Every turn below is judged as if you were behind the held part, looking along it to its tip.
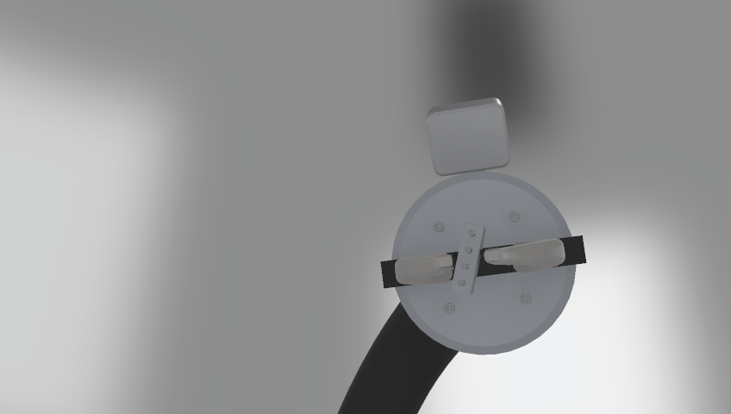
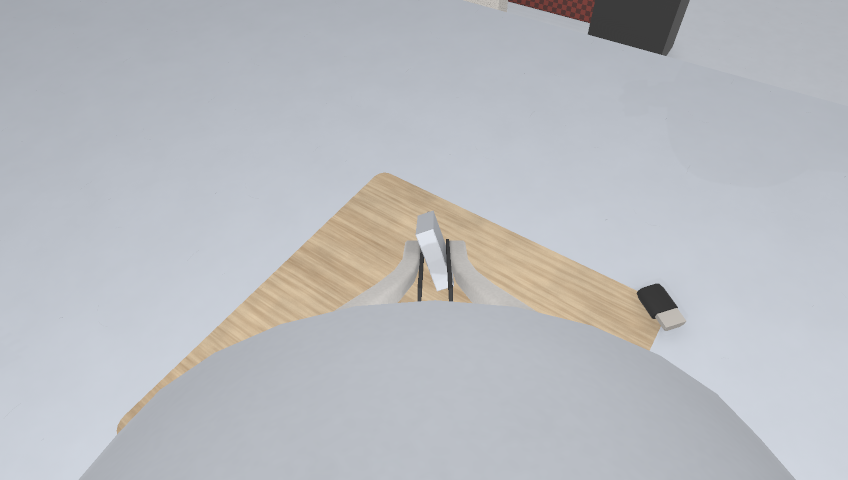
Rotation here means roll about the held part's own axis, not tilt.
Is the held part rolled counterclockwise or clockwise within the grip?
counterclockwise
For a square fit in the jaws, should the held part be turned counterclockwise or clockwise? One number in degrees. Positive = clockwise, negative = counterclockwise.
19
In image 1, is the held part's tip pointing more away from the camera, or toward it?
toward
